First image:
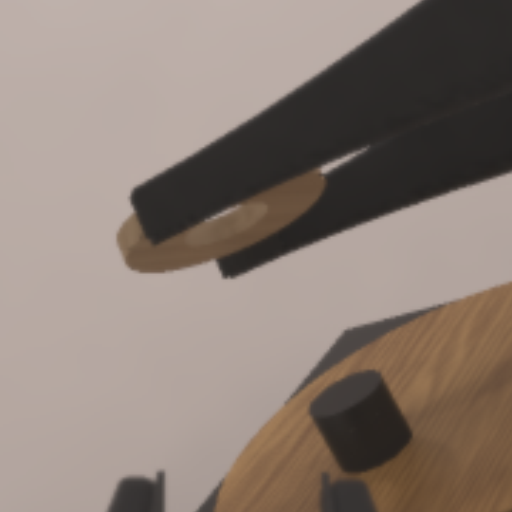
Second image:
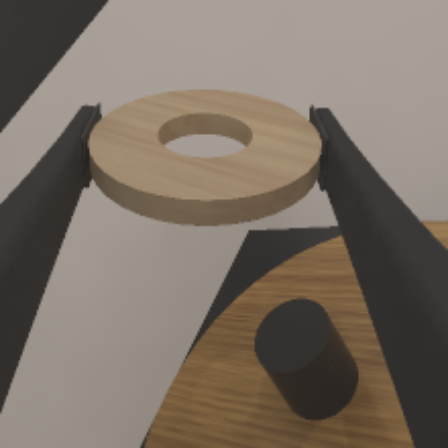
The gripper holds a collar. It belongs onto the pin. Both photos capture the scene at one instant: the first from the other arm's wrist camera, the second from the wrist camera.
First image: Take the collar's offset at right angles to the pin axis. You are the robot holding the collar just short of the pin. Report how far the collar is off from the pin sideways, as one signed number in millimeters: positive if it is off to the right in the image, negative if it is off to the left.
-5 mm
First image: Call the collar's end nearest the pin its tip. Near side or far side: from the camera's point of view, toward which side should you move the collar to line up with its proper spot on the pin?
Near side
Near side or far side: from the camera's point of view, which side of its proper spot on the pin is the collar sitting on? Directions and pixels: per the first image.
Far side
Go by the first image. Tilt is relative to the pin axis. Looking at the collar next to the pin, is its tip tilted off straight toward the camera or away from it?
Its tip is tilted off toward the camera.
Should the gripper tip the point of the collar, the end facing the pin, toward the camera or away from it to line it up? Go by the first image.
Away from it
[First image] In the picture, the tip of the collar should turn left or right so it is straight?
right
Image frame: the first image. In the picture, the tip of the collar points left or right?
left
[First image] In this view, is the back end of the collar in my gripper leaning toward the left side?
No
